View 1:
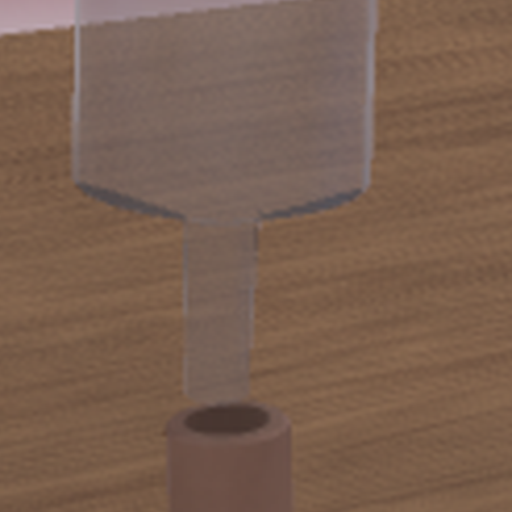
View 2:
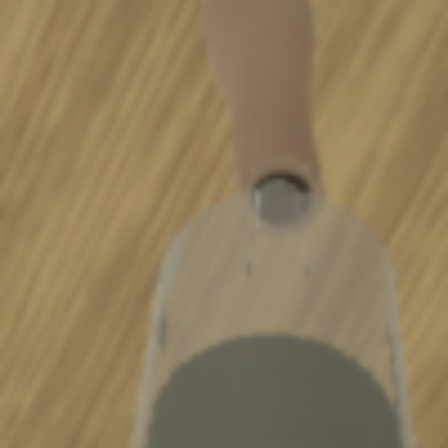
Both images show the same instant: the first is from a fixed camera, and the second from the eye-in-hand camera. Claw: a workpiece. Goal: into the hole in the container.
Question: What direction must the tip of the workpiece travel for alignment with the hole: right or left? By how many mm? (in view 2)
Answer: 0.4 mm right

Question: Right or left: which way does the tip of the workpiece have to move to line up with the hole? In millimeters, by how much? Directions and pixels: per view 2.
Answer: 0.4 mm right

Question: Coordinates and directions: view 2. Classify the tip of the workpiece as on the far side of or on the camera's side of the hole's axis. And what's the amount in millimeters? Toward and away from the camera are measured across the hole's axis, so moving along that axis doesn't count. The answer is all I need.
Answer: 1.8 mm to the camera's side

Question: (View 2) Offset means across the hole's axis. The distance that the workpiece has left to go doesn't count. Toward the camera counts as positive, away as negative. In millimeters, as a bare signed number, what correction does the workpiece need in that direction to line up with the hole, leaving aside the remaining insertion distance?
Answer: -1.8

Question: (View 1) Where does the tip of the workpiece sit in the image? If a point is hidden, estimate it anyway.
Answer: (216, 392)

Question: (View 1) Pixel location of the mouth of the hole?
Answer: (227, 419)

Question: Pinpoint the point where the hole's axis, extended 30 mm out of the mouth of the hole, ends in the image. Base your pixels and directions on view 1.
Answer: (214, 40)

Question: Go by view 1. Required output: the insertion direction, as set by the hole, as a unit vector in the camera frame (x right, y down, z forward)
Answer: [0.03, 0.99, 0.11]

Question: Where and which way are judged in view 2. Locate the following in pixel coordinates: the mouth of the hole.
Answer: (281, 199)

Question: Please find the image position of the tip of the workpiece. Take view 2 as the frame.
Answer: (277, 198)

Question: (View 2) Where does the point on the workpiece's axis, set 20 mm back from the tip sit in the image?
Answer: (275, 307)

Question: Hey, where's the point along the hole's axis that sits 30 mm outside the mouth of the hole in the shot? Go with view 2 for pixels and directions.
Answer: (303, 369)

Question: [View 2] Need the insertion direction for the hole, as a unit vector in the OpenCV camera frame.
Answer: [-0.03, -0.37, 0.93]

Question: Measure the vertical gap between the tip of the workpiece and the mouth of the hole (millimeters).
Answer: 2.8

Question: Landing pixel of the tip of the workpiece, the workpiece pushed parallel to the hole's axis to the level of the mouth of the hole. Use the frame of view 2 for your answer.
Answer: (276, 185)

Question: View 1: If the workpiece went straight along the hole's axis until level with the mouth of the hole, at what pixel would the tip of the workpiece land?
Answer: (217, 427)
